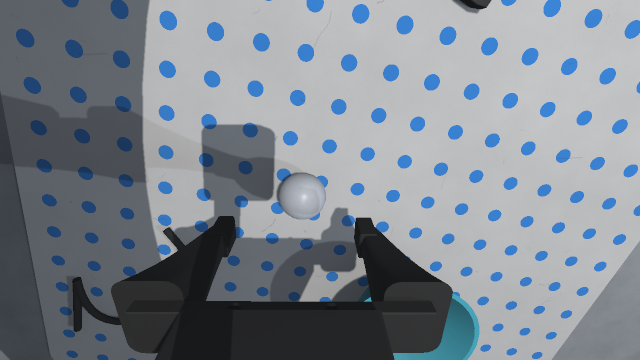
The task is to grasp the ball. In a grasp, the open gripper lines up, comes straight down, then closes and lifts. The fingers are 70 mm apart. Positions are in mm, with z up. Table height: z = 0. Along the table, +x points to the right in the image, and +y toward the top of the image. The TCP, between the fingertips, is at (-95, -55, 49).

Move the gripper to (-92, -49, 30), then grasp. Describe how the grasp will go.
It slips out as the fingers close.

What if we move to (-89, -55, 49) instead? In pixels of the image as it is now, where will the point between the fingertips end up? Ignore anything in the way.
(306, 227)

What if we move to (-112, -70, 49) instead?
(269, 248)

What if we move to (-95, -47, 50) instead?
(294, 216)

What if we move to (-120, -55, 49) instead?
(254, 228)

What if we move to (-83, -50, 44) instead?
(316, 215)

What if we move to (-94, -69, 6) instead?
(301, 213)

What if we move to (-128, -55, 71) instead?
(229, 251)
